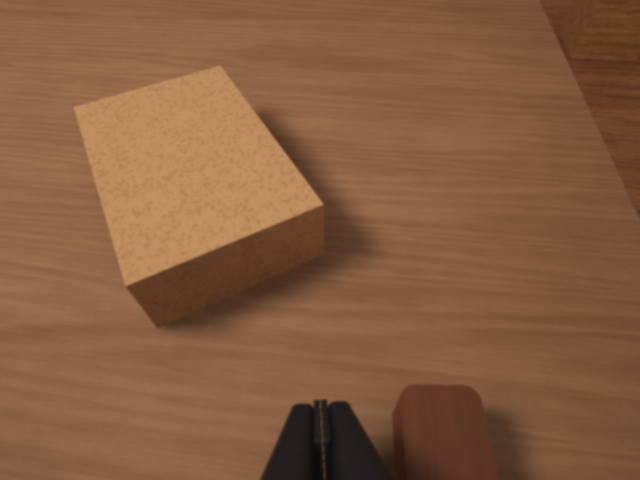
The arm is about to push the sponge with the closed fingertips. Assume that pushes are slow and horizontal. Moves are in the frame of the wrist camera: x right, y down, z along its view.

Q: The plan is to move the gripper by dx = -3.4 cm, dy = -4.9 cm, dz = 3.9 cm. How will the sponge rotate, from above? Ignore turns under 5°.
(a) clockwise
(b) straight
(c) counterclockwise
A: b
